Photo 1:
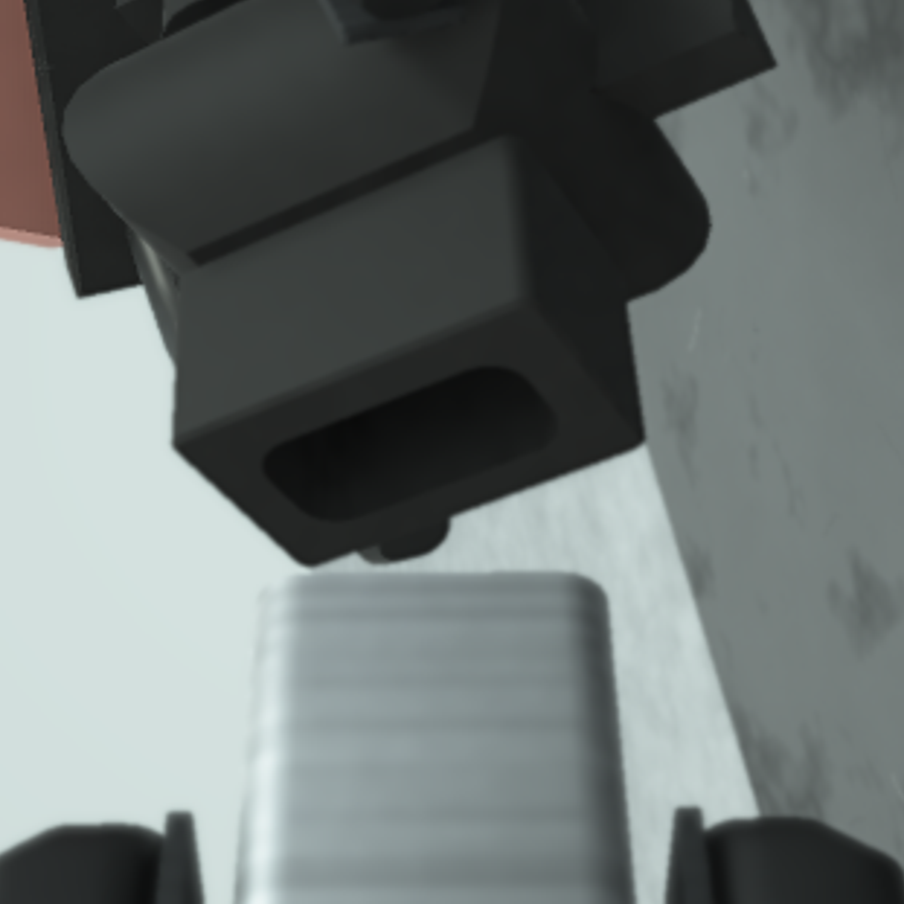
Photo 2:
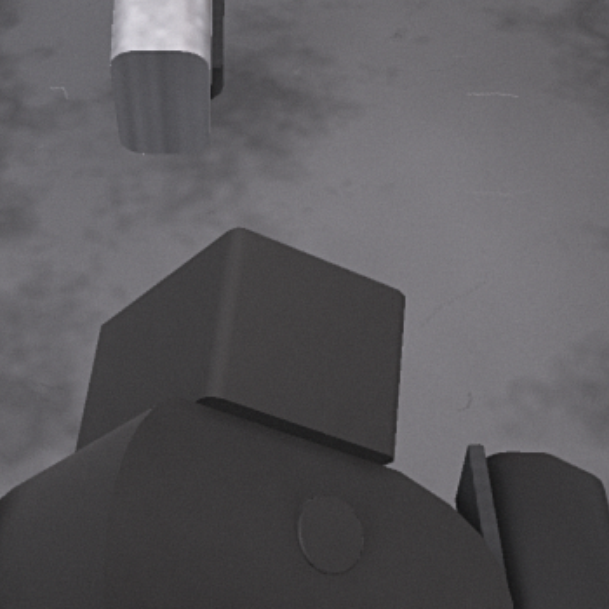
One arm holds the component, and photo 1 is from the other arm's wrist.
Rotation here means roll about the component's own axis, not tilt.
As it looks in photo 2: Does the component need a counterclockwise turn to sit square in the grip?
yes
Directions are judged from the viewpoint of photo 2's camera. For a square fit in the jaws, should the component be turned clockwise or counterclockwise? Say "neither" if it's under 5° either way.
counterclockwise
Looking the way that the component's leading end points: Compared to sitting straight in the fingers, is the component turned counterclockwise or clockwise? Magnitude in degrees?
29° clockwise
